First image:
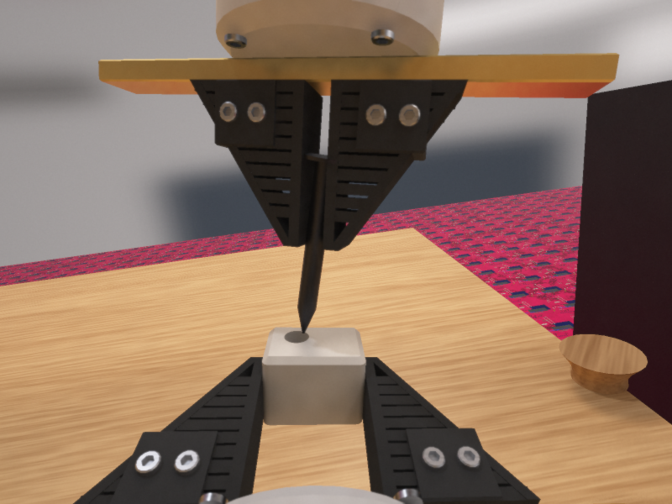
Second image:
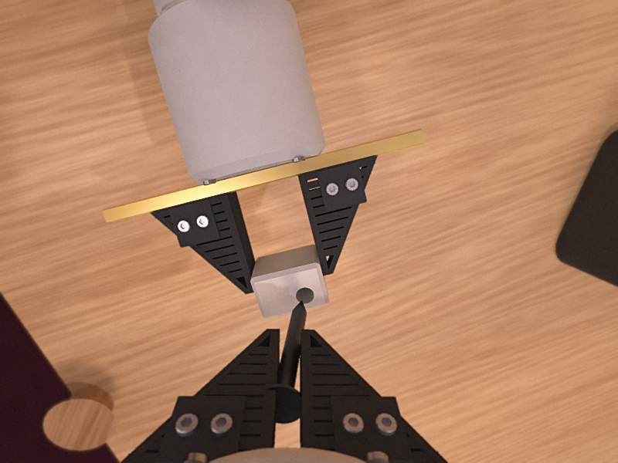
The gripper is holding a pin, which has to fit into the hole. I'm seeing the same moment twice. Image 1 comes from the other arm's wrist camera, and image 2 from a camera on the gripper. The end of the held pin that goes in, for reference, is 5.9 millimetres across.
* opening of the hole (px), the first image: (296, 336)
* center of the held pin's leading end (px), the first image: (303, 332)
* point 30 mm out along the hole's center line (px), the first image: (296, 243)
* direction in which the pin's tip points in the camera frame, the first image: [-0.15, 0.94, 0.31]
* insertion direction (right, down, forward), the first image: [-0.03, 0.96, 0.28]
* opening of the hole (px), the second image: (305, 295)
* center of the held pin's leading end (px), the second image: (301, 301)
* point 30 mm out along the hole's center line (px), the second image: (307, 341)
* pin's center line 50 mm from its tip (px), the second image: (283, 392)
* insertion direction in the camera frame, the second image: [-0.04, -0.34, 0.94]
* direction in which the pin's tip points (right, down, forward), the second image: [0.08, -0.33, 0.94]
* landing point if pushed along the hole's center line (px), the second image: (301, 301)
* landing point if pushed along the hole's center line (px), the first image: (303, 333)
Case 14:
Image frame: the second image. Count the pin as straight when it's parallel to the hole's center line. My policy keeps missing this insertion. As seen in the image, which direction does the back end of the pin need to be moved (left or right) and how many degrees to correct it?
Right, 7 degrees
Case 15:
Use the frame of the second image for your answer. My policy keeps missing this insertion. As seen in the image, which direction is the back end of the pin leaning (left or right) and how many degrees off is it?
Left, 7 degrees
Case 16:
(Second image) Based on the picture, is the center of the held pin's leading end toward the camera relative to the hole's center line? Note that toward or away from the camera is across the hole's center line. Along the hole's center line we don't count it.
no
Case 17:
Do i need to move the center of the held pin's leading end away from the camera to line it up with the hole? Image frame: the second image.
no
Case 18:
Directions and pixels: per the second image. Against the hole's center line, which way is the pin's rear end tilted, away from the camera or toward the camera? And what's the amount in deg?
toward, 1°
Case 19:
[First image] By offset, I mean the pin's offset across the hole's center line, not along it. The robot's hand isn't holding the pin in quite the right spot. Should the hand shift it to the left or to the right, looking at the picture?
It should shift it to the left.
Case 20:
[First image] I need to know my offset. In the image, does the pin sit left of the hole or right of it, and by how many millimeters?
Right of it, 2.1 mm
